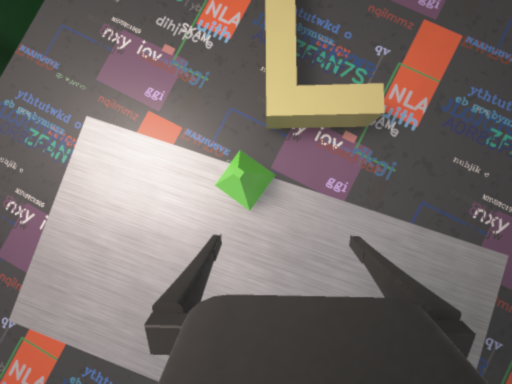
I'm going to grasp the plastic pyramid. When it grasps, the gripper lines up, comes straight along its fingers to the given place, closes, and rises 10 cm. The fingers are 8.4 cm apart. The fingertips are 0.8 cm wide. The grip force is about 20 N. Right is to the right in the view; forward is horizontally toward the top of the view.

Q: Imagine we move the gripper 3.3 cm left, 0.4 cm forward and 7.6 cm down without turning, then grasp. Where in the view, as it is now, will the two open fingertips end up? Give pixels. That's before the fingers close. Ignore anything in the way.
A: (204, 222) and (286, 223)

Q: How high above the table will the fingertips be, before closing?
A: 0.8 cm

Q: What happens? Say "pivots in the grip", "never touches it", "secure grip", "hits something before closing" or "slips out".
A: never touches it
